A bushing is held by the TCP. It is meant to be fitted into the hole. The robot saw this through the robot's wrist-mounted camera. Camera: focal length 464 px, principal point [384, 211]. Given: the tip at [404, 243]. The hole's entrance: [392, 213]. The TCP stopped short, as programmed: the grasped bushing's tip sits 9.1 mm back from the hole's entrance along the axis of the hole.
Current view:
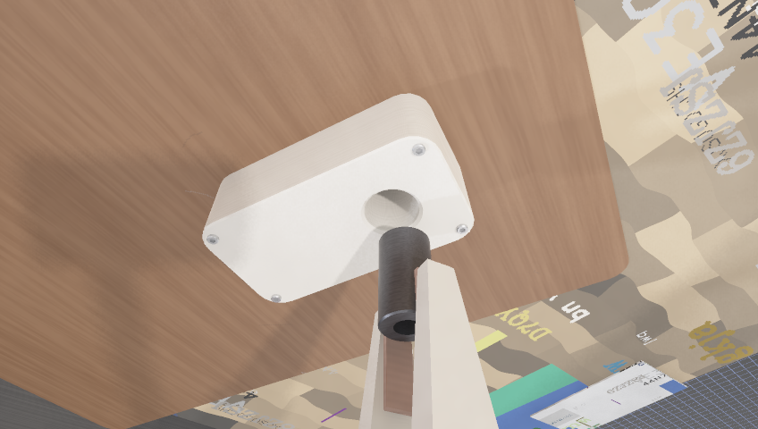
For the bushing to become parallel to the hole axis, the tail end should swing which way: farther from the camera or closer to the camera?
closer
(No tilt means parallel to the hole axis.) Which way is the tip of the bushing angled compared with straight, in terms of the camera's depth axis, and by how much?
Toward the camera, 4°
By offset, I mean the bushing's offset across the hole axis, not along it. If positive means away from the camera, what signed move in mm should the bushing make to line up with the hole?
-5.9 mm
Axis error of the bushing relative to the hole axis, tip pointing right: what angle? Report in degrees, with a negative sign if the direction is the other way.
+2
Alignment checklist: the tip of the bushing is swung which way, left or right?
right
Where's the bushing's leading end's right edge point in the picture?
[429, 242]
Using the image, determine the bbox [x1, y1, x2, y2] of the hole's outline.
[364, 191, 419, 233]
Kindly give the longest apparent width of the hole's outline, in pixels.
56 px
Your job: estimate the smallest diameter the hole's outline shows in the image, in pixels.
41 px
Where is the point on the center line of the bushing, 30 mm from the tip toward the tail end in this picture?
[407, 324]
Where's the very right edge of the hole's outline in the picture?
[419, 210]
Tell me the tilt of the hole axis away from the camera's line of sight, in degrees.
41°
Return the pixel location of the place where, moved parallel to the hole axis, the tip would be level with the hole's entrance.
[402, 225]
